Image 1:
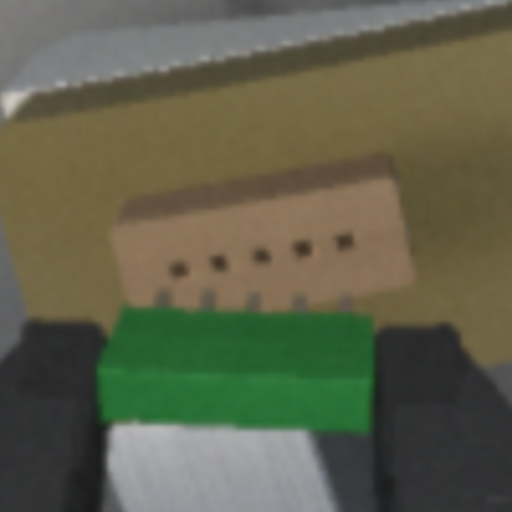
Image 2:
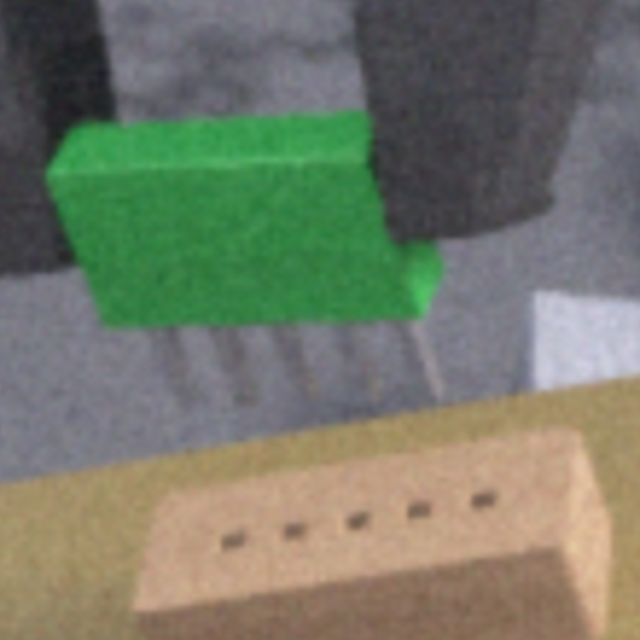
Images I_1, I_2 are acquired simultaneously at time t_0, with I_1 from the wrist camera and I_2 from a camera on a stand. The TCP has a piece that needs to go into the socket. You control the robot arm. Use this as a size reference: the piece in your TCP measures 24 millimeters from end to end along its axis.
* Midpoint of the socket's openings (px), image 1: (262, 257)
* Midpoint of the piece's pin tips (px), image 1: (255, 298)
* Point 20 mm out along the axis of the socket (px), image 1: (251, 331)
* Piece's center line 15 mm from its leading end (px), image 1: (242, 360)
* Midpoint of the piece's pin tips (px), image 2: (309, 400)
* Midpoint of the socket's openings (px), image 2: (354, 518)
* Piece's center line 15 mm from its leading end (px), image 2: (250, 240)
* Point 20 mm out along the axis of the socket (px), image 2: (271, 310)
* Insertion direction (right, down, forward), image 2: [0.35, 0.87, 0.34]
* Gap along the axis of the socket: 11.4 mm
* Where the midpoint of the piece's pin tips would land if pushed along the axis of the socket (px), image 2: (356, 518)
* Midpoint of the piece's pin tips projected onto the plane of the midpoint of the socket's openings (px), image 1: (261, 257)

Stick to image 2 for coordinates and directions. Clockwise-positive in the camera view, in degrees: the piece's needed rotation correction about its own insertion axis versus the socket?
-12°

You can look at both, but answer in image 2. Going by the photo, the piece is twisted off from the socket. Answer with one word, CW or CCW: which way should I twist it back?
CCW

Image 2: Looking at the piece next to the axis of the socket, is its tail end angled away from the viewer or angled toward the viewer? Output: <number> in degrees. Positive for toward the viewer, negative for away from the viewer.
1

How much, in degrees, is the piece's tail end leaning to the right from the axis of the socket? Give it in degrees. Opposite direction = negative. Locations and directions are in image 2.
1

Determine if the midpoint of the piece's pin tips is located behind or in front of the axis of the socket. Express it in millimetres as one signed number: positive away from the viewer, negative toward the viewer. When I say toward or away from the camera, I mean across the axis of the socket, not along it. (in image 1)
0.1
